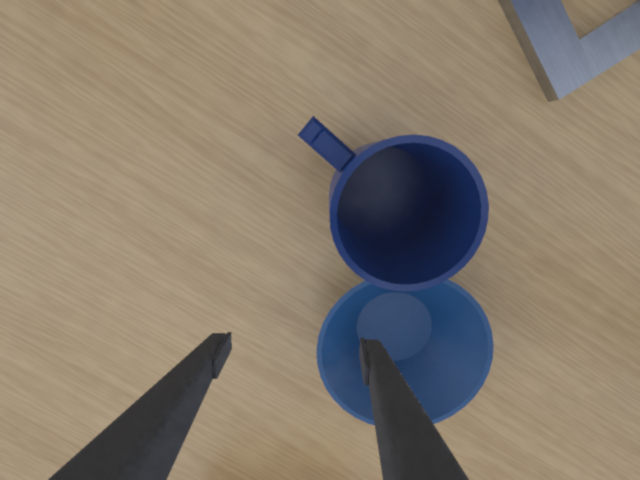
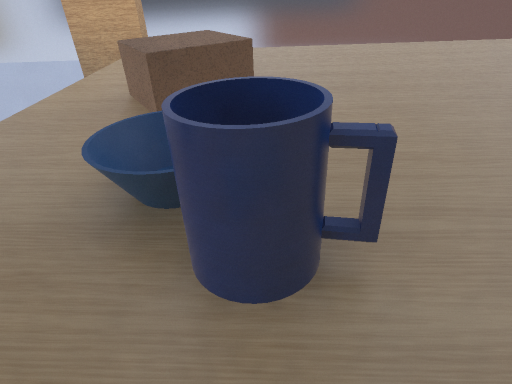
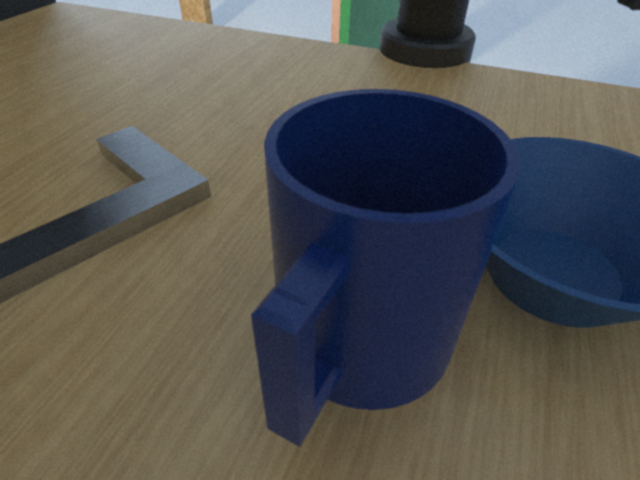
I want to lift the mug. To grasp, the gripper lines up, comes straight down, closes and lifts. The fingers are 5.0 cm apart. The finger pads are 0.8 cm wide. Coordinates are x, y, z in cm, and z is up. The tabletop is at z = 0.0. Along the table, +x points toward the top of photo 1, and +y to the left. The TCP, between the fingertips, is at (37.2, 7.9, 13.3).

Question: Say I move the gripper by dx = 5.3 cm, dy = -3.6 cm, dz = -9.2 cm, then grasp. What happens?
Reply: It's held firmly, and lifts cleanly.

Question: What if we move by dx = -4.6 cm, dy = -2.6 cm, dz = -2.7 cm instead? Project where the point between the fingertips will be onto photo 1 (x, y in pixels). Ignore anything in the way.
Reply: (355, 401)

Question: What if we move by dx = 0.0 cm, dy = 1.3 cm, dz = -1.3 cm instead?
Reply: (267, 327)
